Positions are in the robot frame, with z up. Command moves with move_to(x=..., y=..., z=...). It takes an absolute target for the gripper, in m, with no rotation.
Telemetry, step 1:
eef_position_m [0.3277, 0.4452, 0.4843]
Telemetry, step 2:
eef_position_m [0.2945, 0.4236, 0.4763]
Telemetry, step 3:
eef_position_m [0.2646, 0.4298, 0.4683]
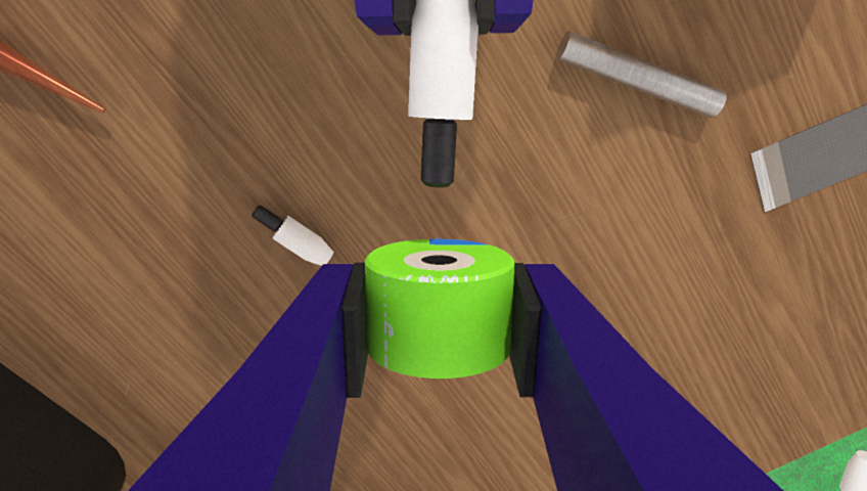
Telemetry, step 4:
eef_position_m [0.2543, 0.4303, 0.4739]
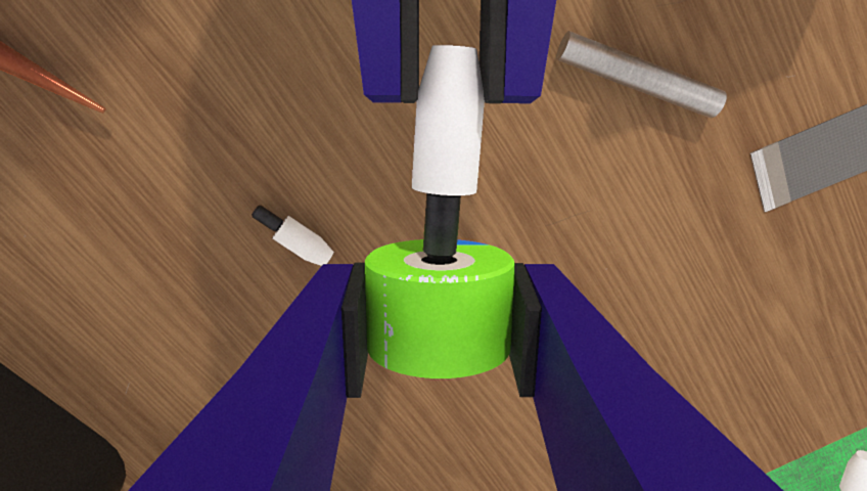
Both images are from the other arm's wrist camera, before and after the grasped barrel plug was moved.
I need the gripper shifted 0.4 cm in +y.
move_to(x=0.2543, y=0.4343, z=0.4739)
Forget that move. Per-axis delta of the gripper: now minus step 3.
[-0.0103, 0.0005, 0.0056]
